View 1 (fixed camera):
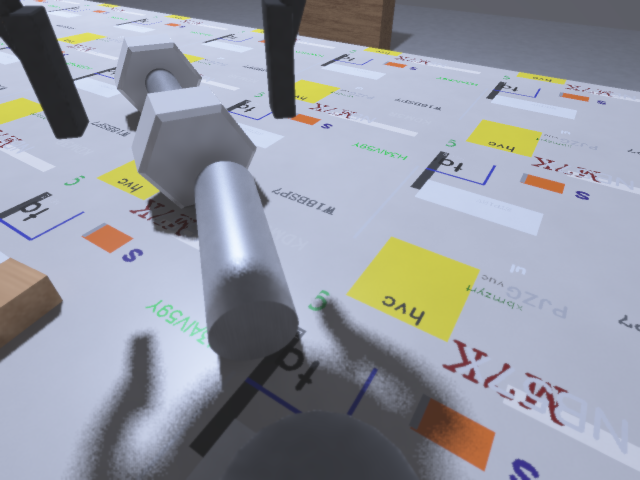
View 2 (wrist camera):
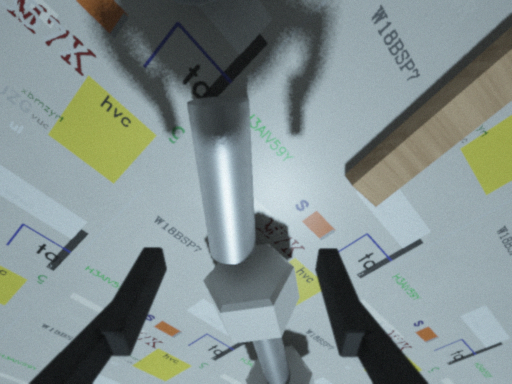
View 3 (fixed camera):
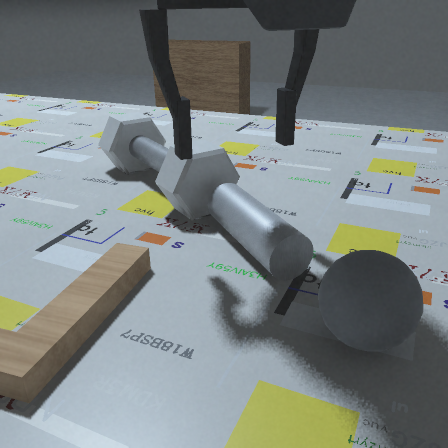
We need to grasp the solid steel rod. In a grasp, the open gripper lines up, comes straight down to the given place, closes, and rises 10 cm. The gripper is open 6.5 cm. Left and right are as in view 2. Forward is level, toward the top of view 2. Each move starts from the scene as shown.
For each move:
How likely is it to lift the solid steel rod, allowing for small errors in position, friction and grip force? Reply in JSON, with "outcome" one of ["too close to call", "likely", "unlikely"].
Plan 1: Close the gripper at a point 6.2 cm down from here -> {"outcome": "likely"}
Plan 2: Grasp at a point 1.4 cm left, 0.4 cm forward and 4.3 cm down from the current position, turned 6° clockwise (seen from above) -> {"outcome": "unlikely"}
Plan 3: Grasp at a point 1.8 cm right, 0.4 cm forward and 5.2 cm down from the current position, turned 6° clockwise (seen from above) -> {"outcome": "unlikely"}
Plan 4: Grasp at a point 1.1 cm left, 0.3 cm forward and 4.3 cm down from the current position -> {"outcome": "unlikely"}
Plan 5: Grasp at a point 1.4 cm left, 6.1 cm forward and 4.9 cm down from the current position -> {"outcome": "unlikely"}
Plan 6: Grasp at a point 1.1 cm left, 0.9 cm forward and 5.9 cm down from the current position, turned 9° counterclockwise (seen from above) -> {"outcome": "likely"}
